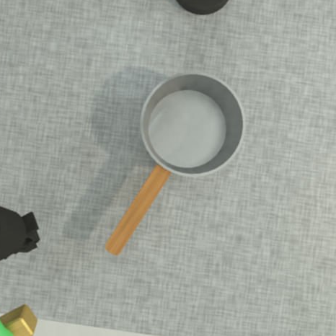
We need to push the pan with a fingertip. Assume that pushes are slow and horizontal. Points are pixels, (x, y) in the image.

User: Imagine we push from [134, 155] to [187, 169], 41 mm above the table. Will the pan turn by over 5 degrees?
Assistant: Yes
